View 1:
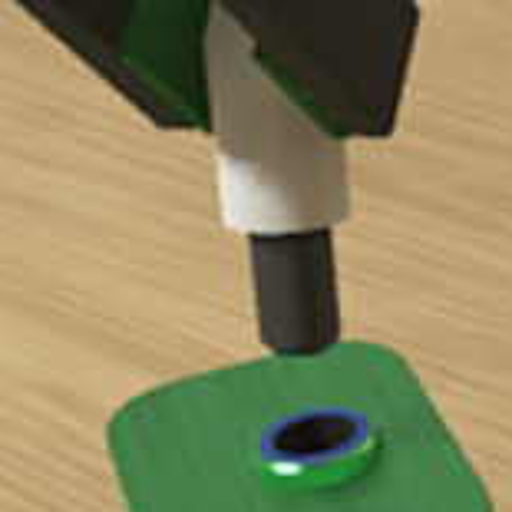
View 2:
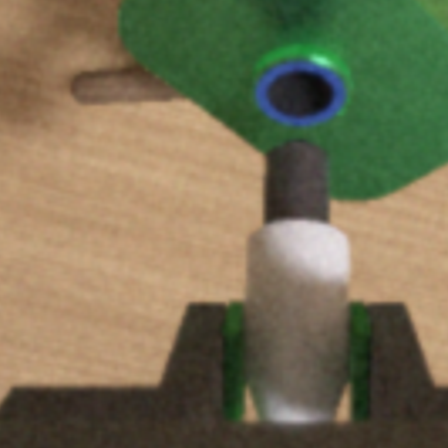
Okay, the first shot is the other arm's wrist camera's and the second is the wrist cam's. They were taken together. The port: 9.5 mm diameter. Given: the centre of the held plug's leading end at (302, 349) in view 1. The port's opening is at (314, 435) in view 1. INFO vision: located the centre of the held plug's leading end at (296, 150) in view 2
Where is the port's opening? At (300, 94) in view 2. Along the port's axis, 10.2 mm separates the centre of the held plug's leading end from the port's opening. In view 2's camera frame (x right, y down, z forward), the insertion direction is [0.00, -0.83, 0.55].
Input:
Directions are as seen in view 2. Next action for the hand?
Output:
Tilt the held plug's rear end 13° to the near side, pivoting on its tip. Move the held plug 0.6 mm to the near side. Then guide it straight in.
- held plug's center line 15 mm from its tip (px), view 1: (287, 208)
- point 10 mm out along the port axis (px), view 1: (295, 353)
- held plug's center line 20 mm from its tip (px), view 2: (296, 286)
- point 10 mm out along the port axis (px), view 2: (300, 146)
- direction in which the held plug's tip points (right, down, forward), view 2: [0.00, -0.93, 0.36]
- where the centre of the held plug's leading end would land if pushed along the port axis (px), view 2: (297, 97)
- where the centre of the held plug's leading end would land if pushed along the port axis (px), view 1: (321, 433)
